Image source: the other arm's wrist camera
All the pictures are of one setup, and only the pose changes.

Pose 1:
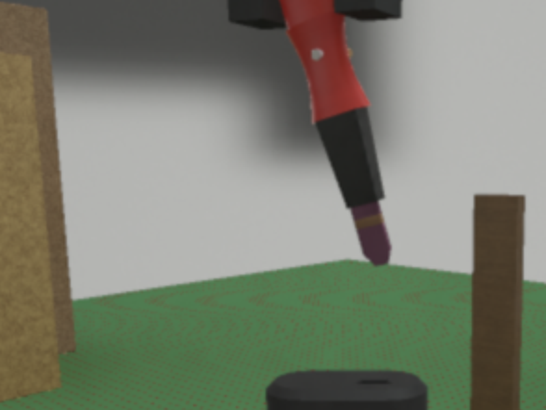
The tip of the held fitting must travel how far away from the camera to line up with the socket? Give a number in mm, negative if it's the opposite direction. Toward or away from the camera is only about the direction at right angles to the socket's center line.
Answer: -3.0

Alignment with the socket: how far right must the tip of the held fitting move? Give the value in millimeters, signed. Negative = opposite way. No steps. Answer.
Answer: -2.0

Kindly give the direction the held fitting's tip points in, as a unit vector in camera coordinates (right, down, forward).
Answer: [0.27, 0.95, 0.15]

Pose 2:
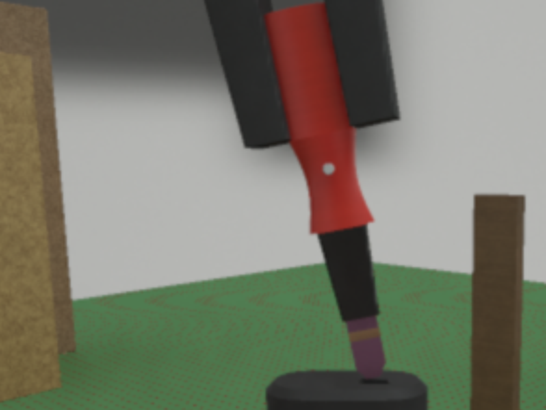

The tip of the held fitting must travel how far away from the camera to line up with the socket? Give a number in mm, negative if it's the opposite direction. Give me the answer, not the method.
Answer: 0.2

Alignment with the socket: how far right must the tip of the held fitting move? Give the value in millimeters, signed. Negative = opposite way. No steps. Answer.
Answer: 0.1

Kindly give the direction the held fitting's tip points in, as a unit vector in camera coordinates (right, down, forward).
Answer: [0.20, 0.97, 0.15]

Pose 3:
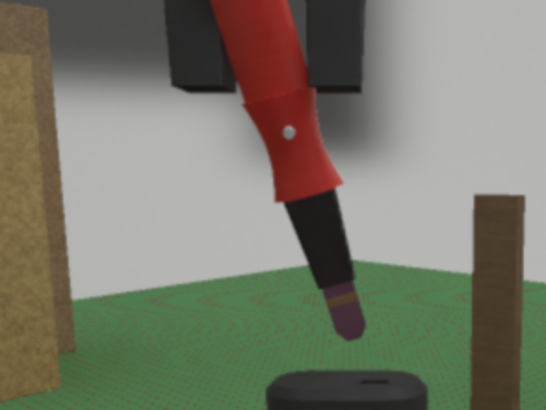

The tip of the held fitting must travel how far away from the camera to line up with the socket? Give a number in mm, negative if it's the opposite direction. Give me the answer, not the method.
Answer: 1.0

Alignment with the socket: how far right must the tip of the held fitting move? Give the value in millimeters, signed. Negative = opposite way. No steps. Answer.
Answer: 3.9

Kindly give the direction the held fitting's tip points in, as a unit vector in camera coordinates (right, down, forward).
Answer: [0.25, 0.90, 0.36]

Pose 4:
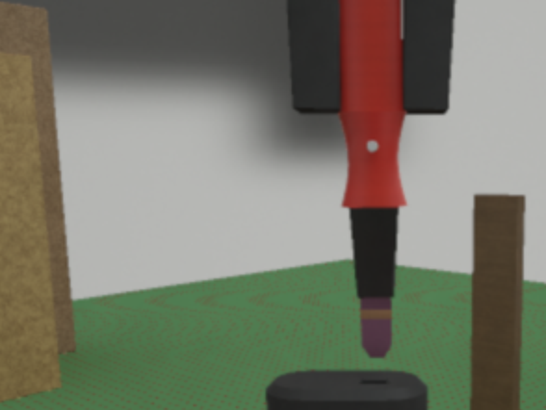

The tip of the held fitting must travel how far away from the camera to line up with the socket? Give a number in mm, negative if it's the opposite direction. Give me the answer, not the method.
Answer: -1.9

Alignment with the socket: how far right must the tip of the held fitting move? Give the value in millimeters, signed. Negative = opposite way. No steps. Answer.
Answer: -0.7

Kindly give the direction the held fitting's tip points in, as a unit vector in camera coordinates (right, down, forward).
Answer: [0.02, 0.99, 0.15]

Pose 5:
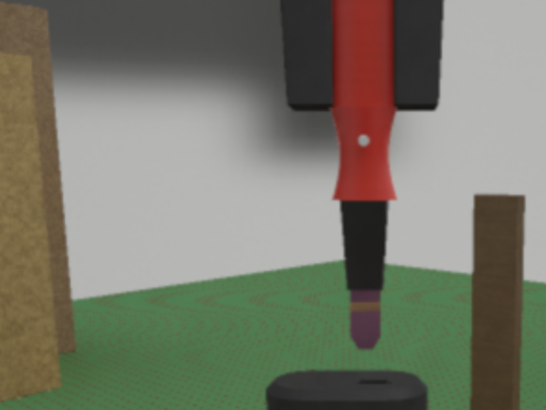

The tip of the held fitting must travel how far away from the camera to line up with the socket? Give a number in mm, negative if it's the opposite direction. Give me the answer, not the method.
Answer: -4.2

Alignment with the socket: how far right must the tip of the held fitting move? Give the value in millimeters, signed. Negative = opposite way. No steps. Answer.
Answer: 1.7

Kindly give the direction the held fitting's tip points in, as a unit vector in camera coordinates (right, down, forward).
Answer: [0.00, 0.99, 0.13]

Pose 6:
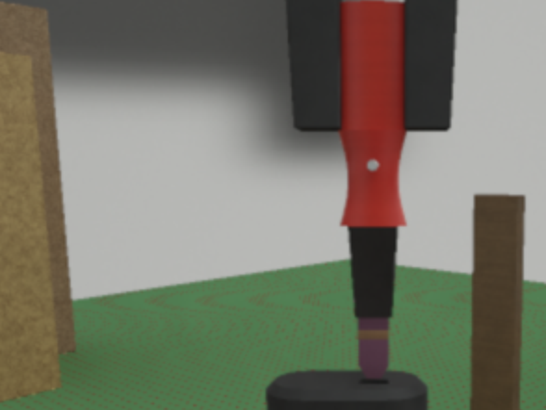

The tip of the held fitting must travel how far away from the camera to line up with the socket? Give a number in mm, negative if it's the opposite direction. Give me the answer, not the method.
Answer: 0.0

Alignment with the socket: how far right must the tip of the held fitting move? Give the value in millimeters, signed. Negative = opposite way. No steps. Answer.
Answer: 0.0

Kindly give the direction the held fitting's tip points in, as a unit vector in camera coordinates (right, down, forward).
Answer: [0.00, 0.99, 0.15]

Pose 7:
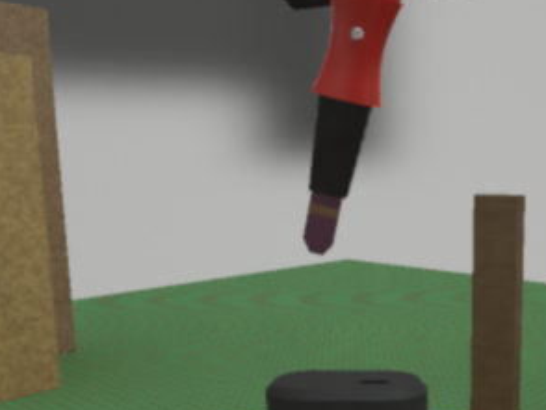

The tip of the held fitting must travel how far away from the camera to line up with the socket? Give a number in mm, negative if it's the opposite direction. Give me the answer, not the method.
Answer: -2.6

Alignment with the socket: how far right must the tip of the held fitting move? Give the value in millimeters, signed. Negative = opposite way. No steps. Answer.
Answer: 11.4

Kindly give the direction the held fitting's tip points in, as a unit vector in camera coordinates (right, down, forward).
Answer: [-0.22, 0.91, 0.35]

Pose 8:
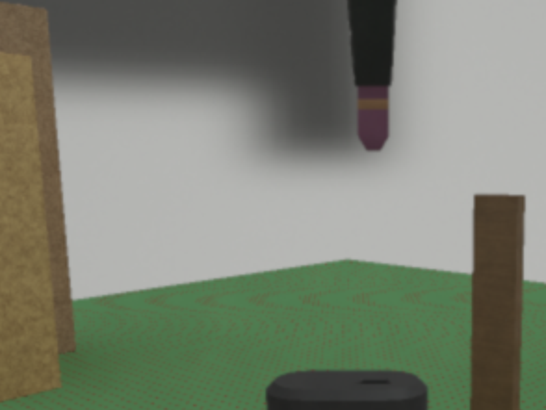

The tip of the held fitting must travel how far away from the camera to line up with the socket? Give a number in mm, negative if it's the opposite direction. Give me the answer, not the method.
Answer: -7.7

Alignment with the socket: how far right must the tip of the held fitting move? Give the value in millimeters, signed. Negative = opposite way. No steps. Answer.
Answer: -0.1

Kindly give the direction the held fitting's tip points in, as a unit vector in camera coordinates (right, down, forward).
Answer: [0.00, 0.97, 0.25]
